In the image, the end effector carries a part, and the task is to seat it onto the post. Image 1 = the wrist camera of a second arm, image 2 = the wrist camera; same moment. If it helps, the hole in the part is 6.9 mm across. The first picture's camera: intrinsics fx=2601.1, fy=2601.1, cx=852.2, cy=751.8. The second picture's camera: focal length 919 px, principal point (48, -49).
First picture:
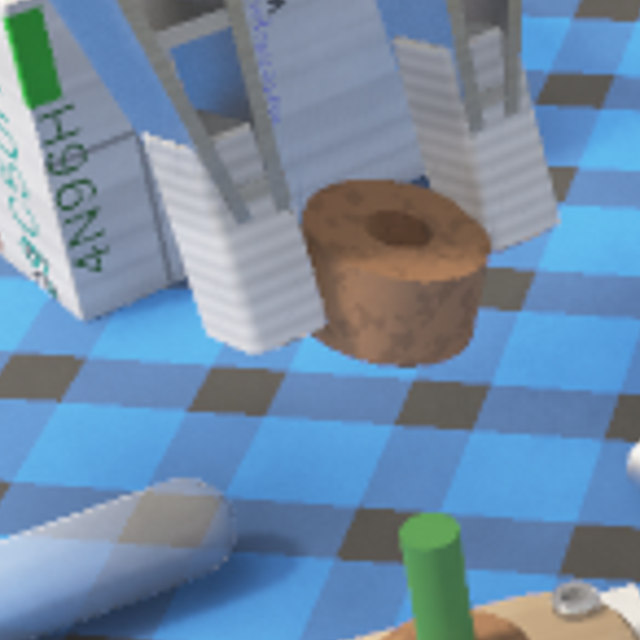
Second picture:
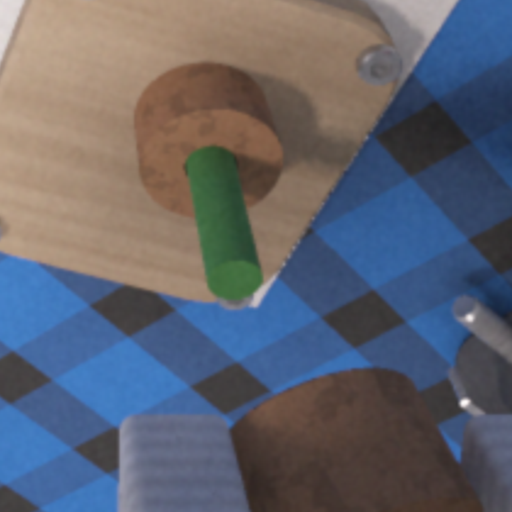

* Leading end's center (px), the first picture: (382, 316)
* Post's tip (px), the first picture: (429, 530)
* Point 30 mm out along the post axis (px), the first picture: (391, 289)
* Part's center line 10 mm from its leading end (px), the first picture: (397, 231)
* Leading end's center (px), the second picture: (314, 425)
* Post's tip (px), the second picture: (235, 280)
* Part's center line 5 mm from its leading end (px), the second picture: (341, 485)
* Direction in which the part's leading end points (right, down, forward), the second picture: [-0.23, -0.59, 0.77]
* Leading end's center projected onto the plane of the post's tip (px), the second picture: (264, 233)
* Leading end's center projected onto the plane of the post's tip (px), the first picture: (410, 490)
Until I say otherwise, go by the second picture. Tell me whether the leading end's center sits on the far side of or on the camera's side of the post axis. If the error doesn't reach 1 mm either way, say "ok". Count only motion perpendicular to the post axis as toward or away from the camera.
Camera's side
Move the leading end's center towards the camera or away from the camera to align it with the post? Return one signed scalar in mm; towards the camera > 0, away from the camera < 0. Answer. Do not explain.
-6.3
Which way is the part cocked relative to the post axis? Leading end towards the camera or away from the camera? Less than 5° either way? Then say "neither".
Towards
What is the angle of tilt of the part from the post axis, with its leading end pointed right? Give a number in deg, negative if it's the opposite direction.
-11
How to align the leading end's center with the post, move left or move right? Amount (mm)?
4.3 mm left
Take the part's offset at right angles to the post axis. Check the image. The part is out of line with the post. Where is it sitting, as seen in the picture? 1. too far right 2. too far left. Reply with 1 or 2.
1
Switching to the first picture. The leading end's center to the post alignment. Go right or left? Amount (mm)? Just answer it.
1.3 mm right
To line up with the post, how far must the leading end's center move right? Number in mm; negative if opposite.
+1.3
